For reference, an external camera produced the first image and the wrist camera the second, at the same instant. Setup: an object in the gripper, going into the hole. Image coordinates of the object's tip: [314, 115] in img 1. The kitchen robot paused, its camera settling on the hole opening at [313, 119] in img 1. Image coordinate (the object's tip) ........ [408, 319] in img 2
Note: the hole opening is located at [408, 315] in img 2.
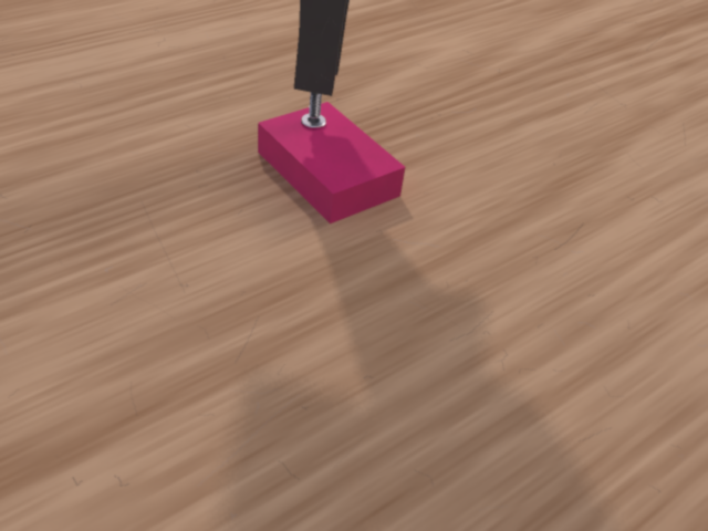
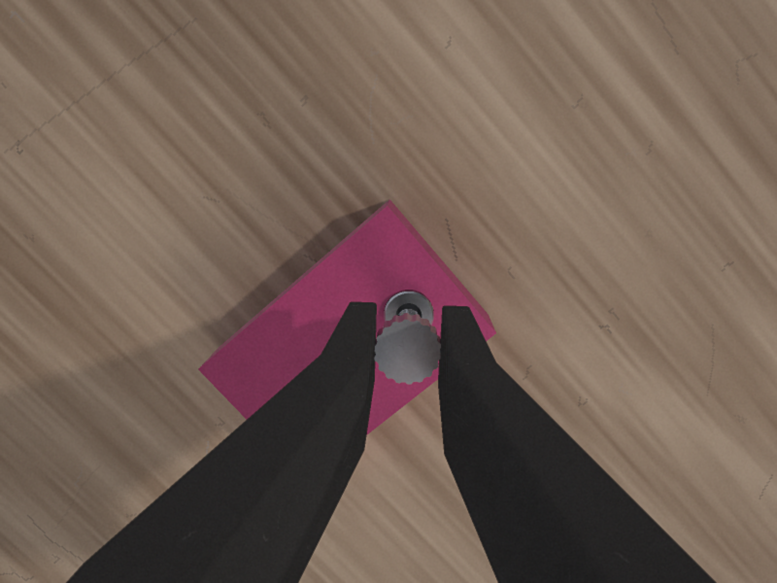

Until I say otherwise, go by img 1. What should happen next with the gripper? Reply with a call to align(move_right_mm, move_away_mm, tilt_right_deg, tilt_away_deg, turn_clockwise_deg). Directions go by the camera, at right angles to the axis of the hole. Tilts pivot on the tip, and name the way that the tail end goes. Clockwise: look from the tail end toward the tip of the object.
align(-0.3, 0.1, 0, 0, 0)
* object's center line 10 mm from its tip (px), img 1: [315, 98]
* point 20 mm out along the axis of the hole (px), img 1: [316, 85]
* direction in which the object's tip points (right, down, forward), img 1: [-0.10, 0.73, 0.68]
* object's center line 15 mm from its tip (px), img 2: [407, 338]
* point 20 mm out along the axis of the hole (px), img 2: [408, 340]
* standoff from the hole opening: 3 mm
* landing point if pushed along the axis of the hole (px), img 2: [408, 317]
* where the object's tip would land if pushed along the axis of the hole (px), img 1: [314, 119]
